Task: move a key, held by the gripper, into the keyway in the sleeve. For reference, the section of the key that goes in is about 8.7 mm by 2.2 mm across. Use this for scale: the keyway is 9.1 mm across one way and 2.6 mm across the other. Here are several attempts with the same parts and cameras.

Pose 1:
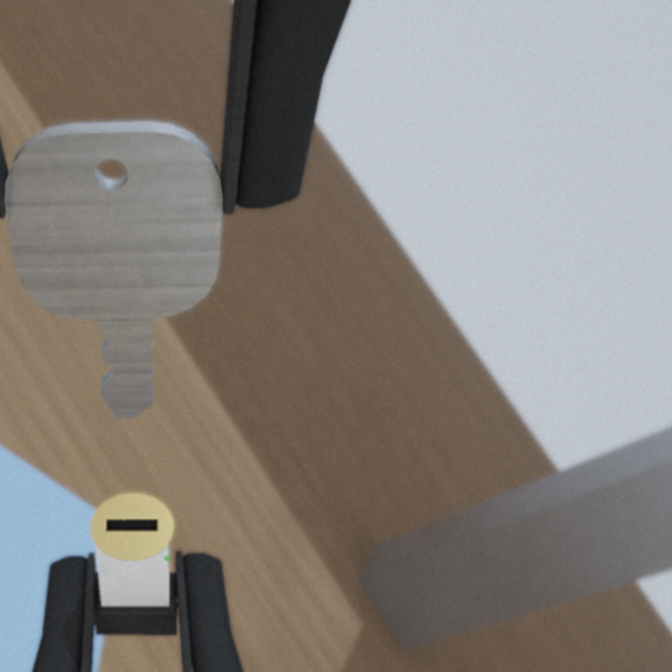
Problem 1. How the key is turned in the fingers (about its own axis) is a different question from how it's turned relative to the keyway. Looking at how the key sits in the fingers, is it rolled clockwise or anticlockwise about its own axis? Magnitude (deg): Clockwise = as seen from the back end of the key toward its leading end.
0.0 degrees
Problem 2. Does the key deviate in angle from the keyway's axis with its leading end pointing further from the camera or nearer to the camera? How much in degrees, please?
0.0 degrees
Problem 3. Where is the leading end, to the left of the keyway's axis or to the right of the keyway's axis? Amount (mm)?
0 mm
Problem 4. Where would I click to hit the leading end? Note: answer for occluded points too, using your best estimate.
x=125, y=413
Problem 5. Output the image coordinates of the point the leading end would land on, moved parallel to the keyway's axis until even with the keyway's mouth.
x=132, y=525

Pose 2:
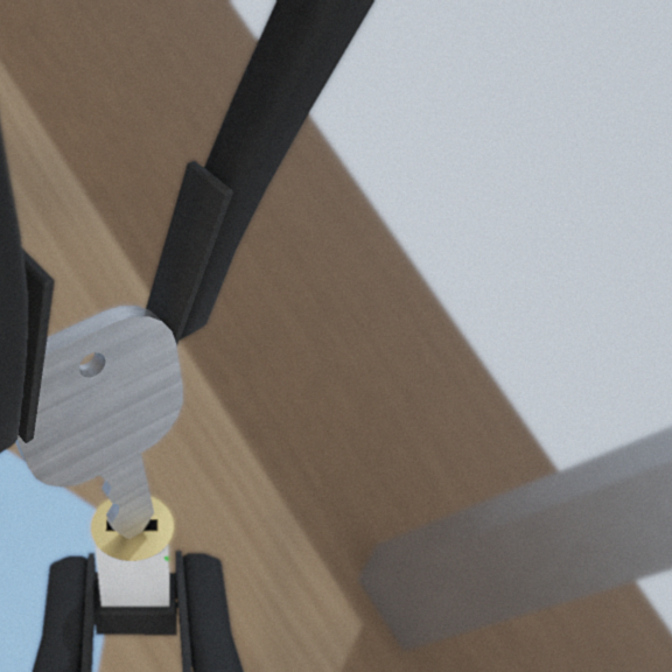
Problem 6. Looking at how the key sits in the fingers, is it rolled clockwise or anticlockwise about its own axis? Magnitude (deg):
13.9 degrees clockwise
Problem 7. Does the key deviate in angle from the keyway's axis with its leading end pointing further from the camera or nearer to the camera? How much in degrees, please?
1.2 degrees further
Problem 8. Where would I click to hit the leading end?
x=132, y=531
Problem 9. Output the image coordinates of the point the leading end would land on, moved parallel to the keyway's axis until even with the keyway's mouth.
x=132, y=532

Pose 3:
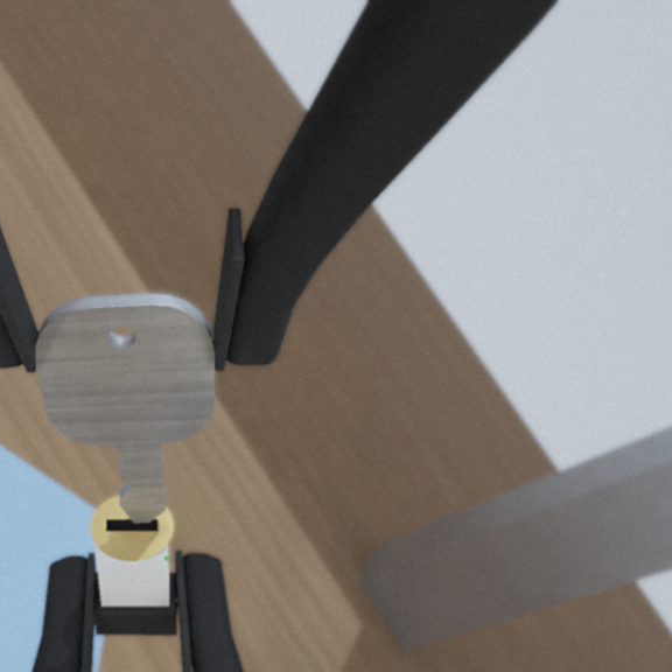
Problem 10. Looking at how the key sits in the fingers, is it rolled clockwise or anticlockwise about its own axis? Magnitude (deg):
0.1 degrees clockwise
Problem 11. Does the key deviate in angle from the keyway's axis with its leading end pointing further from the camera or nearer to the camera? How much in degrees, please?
3.0 degrees nearer
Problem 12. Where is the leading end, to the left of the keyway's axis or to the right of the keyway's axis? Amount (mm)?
2 mm right
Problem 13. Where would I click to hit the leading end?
x=141, y=518
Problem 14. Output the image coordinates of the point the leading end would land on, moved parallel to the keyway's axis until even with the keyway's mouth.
x=141, y=518

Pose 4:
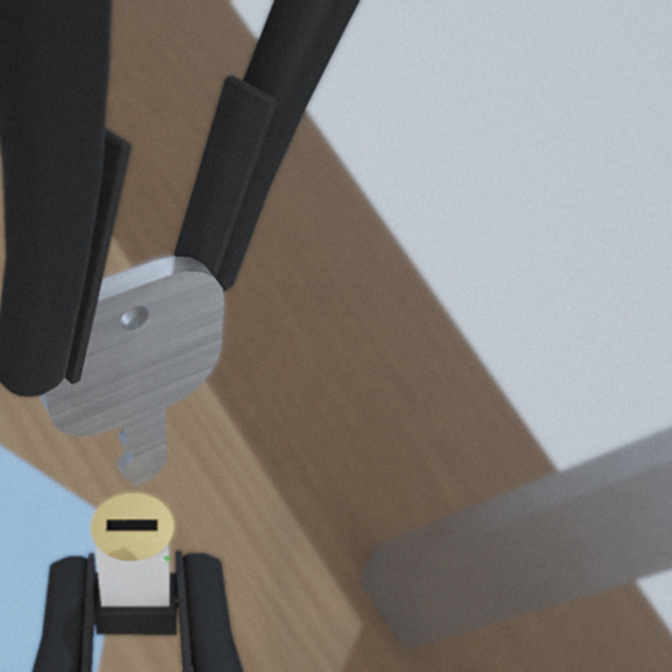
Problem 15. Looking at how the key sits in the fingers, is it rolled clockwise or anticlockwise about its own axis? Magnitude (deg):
21.0 degrees clockwise
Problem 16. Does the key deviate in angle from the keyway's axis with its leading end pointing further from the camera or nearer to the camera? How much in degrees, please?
9.8 degrees further
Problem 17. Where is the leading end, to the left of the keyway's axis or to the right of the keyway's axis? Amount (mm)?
2 mm right
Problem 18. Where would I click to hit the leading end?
x=140, y=478
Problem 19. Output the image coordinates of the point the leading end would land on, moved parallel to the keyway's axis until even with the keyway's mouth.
x=142, y=520

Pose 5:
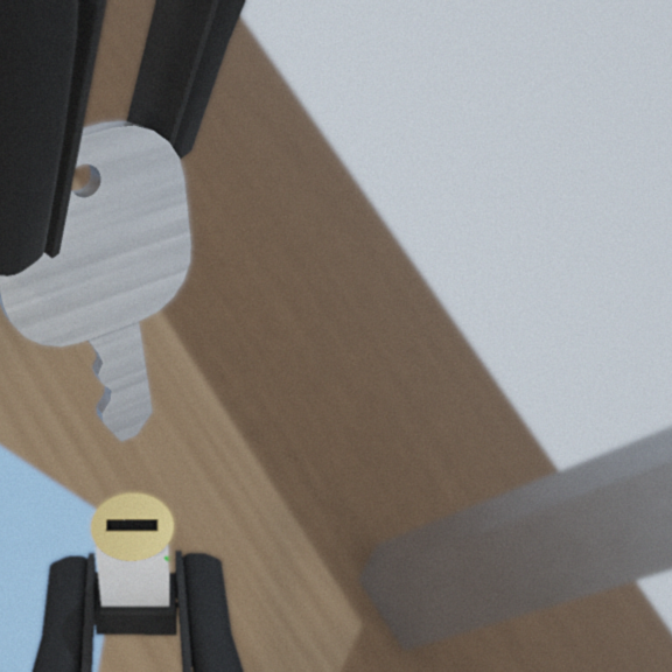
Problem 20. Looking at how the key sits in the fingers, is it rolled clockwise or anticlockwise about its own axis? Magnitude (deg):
25.1 degrees clockwise
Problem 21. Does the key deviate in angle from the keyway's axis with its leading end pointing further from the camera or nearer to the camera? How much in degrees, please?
6.0 degrees nearer
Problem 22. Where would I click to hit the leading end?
x=125, y=434
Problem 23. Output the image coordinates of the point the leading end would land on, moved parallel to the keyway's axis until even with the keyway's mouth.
x=132, y=545

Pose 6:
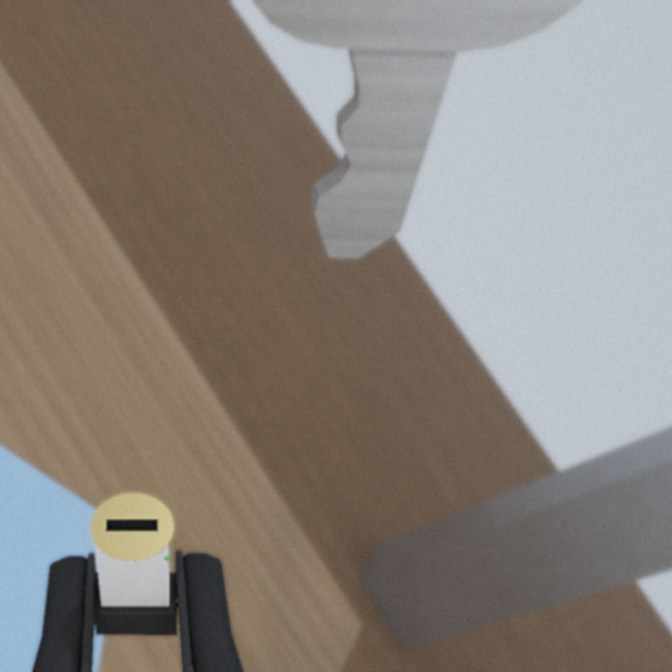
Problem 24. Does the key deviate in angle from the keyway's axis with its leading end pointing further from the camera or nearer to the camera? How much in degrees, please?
4.5 degrees further
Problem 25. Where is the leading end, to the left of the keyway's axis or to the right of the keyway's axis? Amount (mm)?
24 mm right
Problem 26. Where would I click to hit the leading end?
x=341, y=250
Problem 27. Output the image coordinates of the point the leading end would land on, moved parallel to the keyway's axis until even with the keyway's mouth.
x=276, y=651

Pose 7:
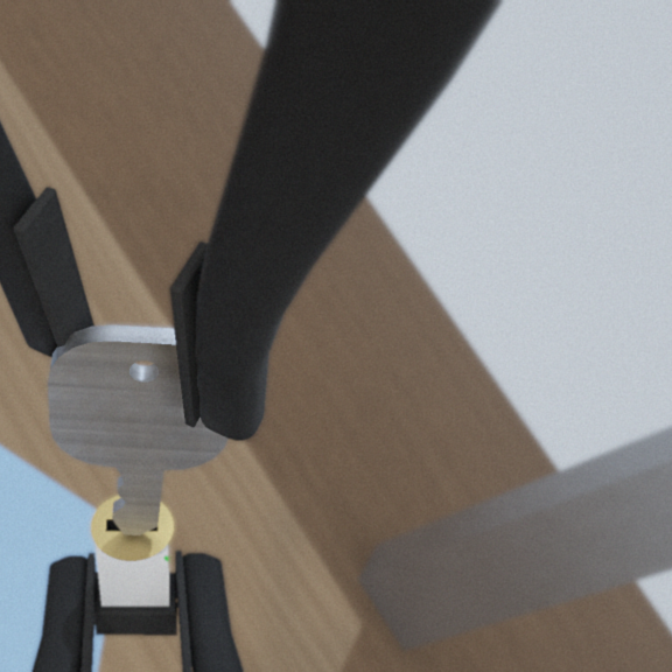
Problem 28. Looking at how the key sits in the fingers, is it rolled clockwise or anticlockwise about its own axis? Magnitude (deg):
28.0 degrees anticlockwise
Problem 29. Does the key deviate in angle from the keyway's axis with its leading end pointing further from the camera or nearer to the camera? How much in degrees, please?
4.5 degrees further
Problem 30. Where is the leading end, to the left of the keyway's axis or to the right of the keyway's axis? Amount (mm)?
0 mm
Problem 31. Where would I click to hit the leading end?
x=131, y=529
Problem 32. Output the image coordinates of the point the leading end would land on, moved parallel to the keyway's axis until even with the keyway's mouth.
x=131, y=533

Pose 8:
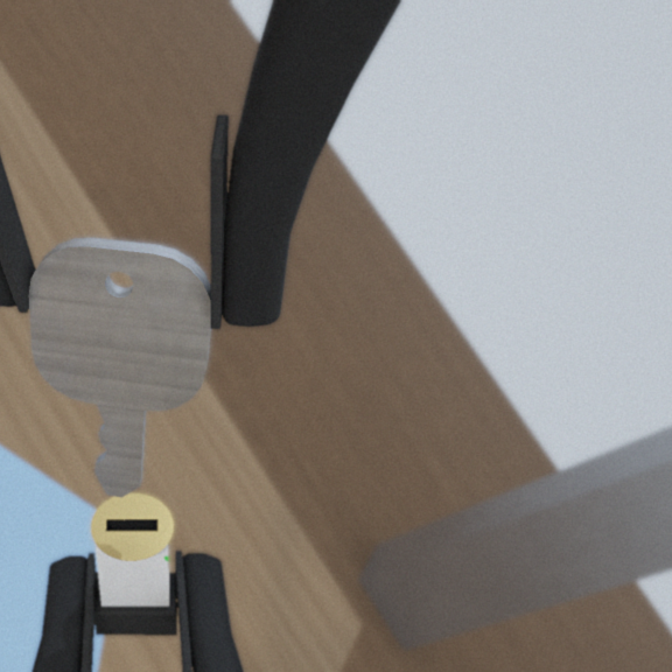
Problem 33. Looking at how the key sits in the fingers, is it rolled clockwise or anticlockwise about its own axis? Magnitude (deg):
0.2 degrees anticlockwise
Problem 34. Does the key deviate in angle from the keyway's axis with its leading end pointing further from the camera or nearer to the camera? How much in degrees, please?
6.1 degrees nearer
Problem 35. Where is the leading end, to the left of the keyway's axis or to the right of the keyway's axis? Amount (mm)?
2 mm left
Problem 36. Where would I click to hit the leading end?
x=115, y=491
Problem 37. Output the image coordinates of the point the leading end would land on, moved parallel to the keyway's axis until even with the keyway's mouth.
x=118, y=524
